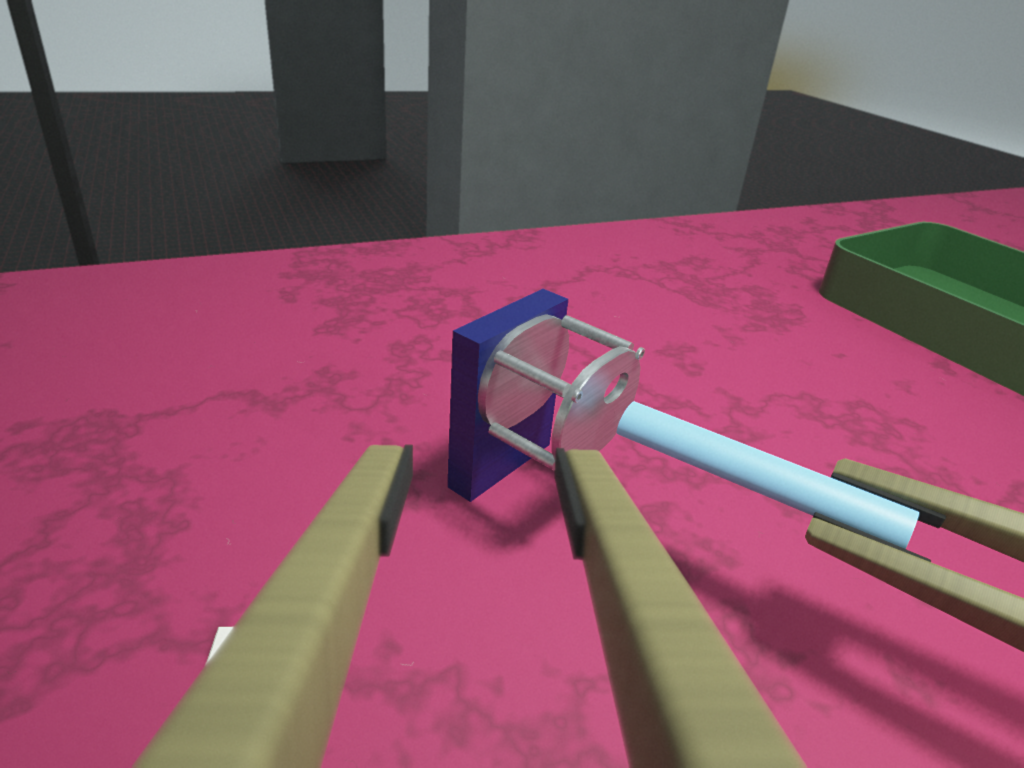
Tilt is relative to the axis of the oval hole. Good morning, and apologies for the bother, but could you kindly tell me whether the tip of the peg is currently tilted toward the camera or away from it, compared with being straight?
Toward

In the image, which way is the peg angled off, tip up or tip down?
Tip down

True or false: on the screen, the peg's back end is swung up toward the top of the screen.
True

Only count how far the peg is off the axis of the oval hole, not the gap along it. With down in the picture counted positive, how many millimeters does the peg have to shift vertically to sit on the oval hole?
-8.3 mm

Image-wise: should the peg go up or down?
Up

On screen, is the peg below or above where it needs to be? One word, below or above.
below

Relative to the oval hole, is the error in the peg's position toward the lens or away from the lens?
Away from the lens

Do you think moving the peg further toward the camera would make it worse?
No
